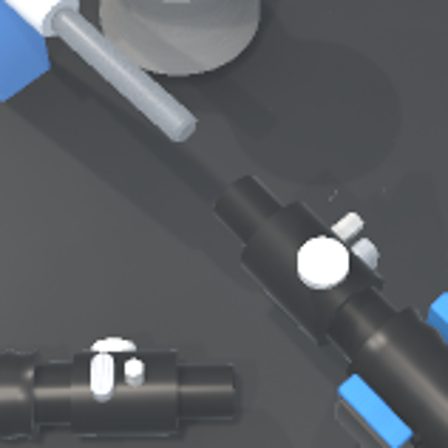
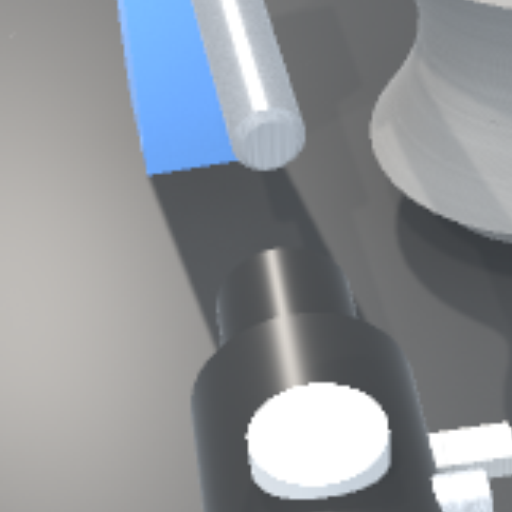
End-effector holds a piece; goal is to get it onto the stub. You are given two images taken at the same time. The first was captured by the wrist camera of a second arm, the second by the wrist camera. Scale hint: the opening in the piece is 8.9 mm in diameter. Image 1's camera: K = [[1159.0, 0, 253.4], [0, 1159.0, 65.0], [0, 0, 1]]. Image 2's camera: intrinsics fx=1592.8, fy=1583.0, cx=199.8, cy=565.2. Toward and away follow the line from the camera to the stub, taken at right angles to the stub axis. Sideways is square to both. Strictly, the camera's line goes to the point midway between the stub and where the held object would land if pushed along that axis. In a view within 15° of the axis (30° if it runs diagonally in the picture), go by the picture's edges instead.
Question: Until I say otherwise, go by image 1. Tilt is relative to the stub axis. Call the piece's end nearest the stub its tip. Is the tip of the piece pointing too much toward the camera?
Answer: No
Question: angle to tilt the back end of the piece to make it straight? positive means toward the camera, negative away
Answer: -3°
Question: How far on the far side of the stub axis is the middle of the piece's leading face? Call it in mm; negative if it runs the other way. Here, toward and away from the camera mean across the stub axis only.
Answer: 3
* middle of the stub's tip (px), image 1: [187, 131]
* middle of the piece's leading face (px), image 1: [234, 195]
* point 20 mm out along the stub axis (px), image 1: [242, 181]
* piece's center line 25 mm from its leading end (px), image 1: [301, 263]
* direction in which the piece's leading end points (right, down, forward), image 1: [-0.66, -0.61, 0.45]
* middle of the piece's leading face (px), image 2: [283, 299]
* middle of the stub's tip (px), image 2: [270, 145]
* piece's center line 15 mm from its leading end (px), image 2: [301, 398]
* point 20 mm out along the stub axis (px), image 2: [306, 264]
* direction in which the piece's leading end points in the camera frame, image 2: [-0.09, -0.76, 0.65]
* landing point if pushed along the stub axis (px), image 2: [249, 180]
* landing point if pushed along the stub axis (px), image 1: [180, 146]
